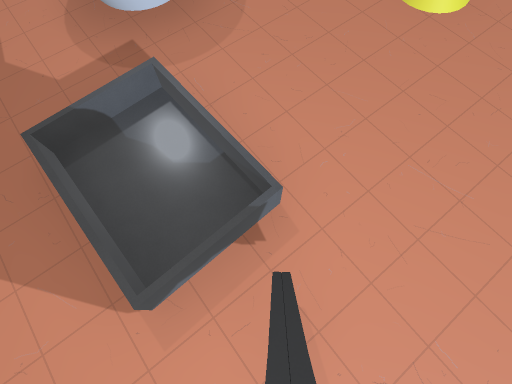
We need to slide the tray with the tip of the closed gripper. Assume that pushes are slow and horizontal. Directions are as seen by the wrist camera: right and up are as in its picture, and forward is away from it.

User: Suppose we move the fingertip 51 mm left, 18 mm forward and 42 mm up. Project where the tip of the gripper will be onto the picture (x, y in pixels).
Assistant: [181, 188]

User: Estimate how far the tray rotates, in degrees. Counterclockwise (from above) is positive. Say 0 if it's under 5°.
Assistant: 0
